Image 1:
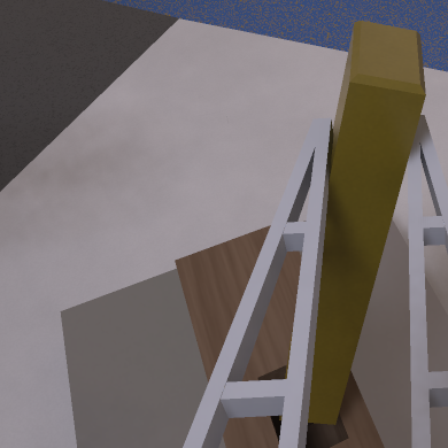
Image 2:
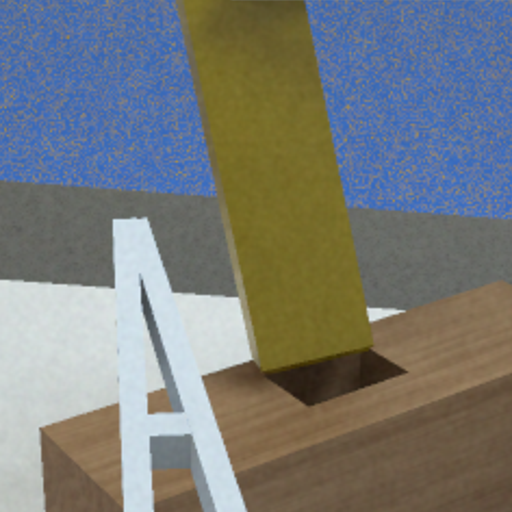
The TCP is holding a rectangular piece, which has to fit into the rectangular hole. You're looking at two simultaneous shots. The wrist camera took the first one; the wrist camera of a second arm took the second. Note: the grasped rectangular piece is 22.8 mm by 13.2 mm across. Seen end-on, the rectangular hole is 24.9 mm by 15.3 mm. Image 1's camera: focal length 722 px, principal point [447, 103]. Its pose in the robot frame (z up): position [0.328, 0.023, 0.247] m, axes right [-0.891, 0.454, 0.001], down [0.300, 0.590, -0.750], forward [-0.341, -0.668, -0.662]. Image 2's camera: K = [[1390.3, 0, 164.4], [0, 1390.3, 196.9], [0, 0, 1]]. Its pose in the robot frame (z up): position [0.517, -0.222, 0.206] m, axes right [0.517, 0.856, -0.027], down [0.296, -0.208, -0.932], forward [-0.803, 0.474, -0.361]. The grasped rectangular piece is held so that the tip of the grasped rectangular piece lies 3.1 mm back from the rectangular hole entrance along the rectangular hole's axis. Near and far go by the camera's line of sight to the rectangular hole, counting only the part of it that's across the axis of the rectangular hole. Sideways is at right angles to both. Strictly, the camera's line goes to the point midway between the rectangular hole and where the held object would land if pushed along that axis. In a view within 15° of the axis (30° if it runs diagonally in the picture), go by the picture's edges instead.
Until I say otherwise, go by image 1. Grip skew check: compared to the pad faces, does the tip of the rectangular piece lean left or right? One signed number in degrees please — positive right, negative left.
-15
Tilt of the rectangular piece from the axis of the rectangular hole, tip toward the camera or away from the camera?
Toward
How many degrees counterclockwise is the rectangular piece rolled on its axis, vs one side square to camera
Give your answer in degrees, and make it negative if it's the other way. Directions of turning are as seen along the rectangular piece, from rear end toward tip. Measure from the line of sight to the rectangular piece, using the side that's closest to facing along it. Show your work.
Across its tip, its midline runs from [289, 381] to [332, 385]
Square to the camera, that would run from [289, 379] to [332, 388]
So it's rolled about 6° counterclockwise
Final answer: 6
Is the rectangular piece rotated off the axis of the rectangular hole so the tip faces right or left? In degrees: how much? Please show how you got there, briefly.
Tip at [311, 383]
50 mm back along its center line: [345, 236]
If it were straight, that would be at [280, 262]
The difference has a component of 70.8 px right
At about 4.91 px/mm, that's 70.8 / 4.91 = 14.4 mm
Its rear end leans asin(14.4 / 50) = 17° that way, so its tip points left
Final answer: Left, 17 deg
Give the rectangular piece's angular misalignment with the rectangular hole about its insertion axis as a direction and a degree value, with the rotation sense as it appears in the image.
clockwise 24 deg
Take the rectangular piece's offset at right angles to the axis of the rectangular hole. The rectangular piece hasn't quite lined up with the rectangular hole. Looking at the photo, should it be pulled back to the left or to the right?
It should be pulled back to the left.
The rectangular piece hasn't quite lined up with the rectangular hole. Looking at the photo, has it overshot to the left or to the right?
It has overshot to the right.
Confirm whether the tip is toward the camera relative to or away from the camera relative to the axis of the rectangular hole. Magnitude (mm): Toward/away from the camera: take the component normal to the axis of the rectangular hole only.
Away, 3.3 mm
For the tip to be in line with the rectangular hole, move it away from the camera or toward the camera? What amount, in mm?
Toward, 3.3 mm
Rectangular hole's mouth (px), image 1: [301, 406]
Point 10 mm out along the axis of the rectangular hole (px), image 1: [296, 387]
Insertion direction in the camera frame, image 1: [0.00, 0.75, 0.66]
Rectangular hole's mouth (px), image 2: [336, 373]
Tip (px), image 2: [312, 356]
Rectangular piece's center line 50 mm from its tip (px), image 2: [262, 113]
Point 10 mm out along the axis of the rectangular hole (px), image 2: [336, 329]
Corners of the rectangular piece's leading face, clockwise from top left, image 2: [259, 362], [355, 339], [368, 350], [268, 374]
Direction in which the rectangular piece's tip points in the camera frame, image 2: [0.21, 0.97, 0.13]
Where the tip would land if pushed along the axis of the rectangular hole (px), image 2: [312, 370]
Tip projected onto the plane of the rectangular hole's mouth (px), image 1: [312, 389]
